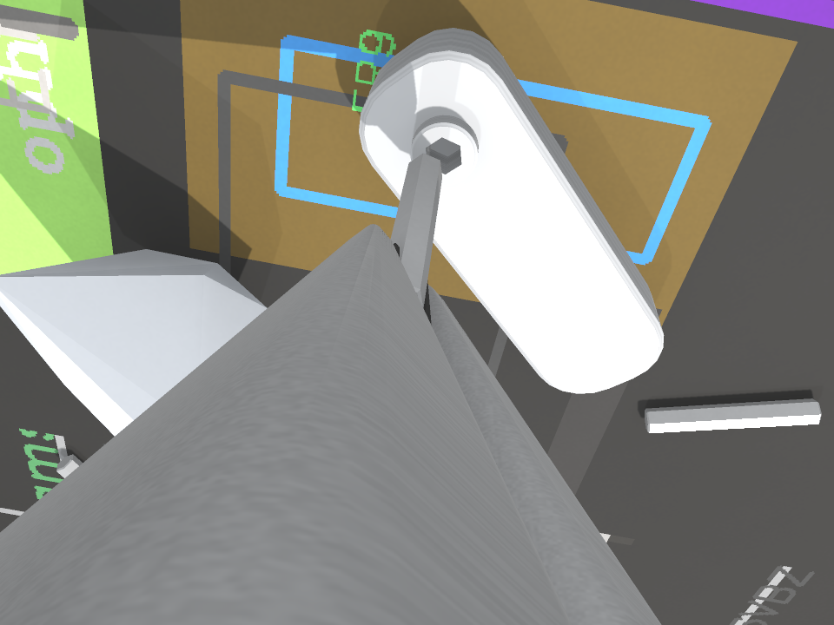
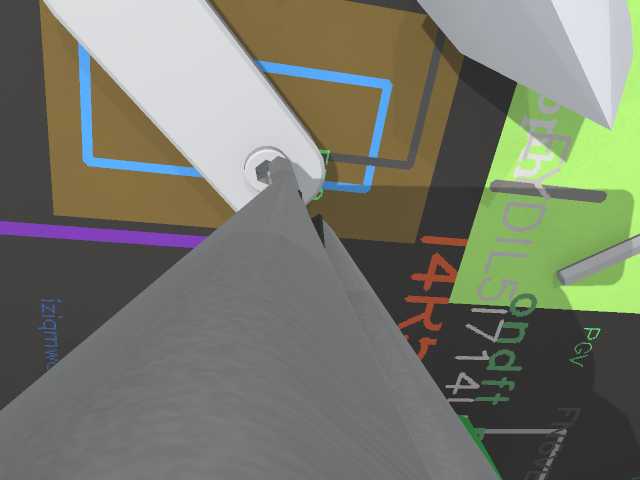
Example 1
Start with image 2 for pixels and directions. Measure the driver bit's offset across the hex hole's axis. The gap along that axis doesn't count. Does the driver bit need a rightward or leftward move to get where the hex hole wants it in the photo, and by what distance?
Leftward, 3 mm
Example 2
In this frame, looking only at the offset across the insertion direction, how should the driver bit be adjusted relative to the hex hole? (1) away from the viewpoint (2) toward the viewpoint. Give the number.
1
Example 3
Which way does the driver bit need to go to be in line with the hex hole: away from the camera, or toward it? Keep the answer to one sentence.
It needs to go away from the camera.
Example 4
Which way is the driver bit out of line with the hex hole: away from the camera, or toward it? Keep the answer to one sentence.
It is out of line toward the camera.
